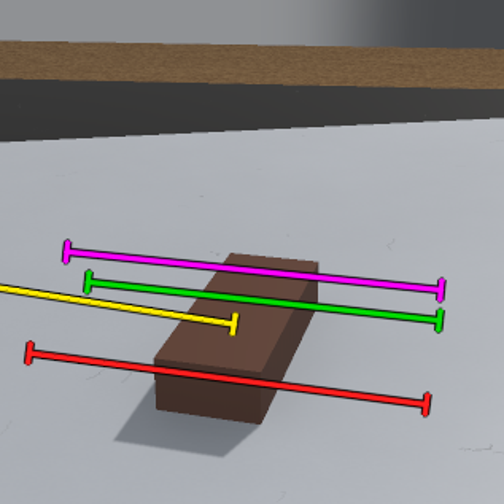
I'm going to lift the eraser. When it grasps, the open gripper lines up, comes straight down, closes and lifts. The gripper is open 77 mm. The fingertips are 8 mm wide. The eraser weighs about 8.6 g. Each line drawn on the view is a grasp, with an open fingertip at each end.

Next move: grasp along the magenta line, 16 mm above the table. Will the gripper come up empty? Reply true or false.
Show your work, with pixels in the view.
Open fingertips: (66, 251) and (440, 290)
Way in: clear.
Between the pads: nothing. They close 6 mm short of it.
Answer: true
